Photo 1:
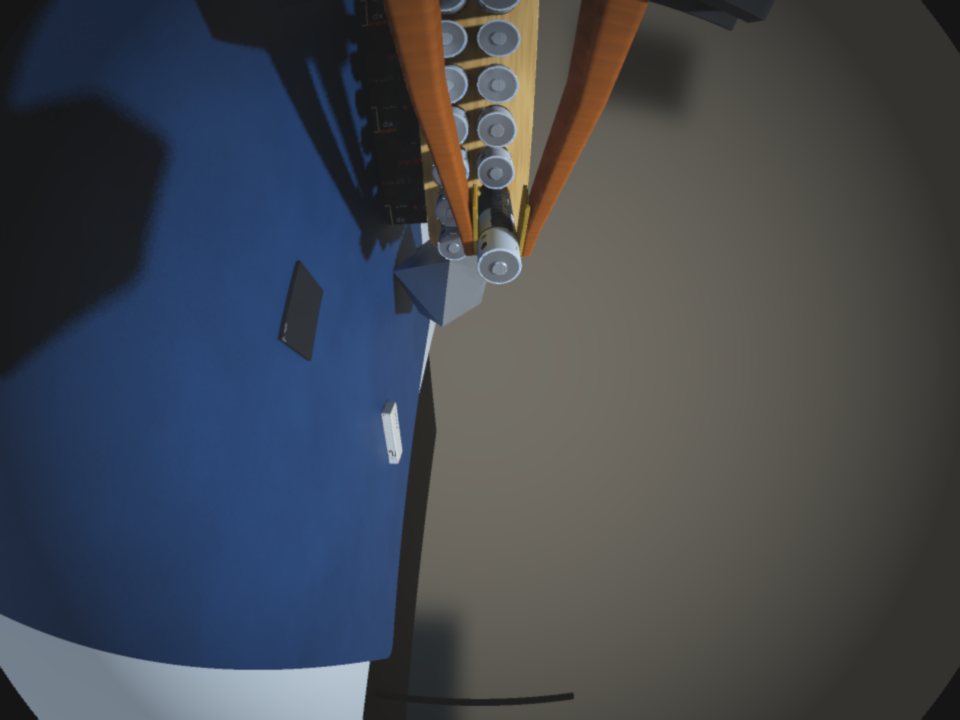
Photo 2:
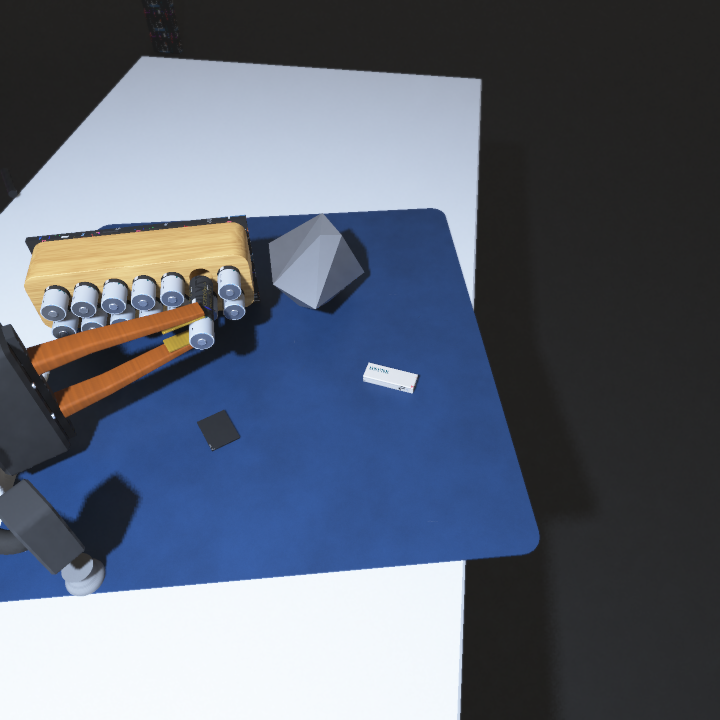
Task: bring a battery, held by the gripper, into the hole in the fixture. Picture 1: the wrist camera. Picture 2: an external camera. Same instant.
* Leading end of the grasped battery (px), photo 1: (494, 201)
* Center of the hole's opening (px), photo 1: (493, 195)
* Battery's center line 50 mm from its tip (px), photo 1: (498, 248)
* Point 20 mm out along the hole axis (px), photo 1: (494, 210)
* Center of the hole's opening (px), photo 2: (201, 277)
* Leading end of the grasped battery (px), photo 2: (201, 283)
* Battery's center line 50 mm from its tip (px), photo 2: (201, 327)
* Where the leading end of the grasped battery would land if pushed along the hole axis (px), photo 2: (201, 277)
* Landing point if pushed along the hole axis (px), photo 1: (493, 195)

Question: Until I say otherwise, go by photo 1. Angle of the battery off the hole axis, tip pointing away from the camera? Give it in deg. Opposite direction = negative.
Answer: 0

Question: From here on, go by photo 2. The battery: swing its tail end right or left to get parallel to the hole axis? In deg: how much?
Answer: 0°
